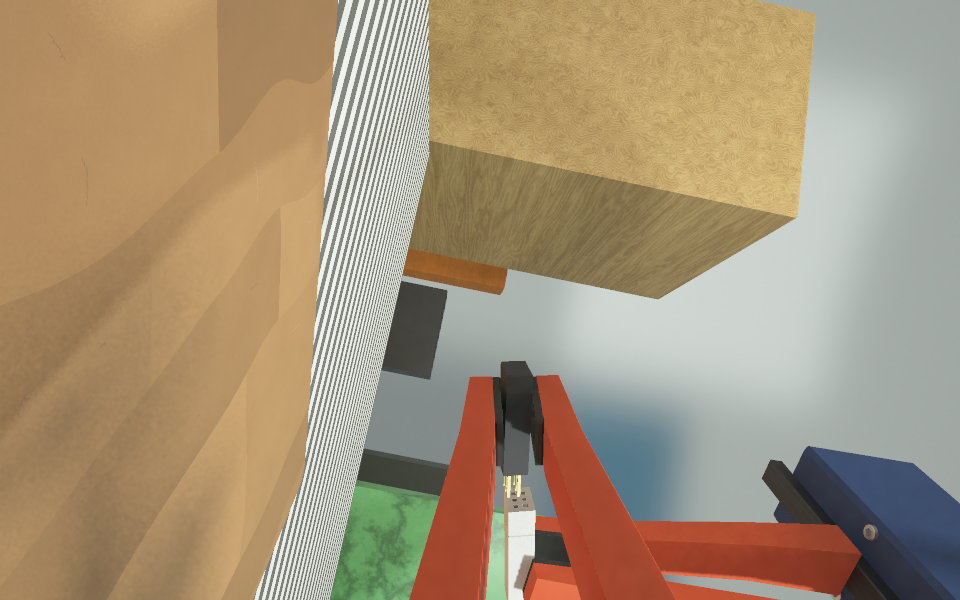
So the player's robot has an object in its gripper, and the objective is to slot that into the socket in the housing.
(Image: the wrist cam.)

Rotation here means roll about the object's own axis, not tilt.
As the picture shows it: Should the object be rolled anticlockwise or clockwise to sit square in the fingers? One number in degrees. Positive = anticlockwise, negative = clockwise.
-8
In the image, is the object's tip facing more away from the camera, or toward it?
away
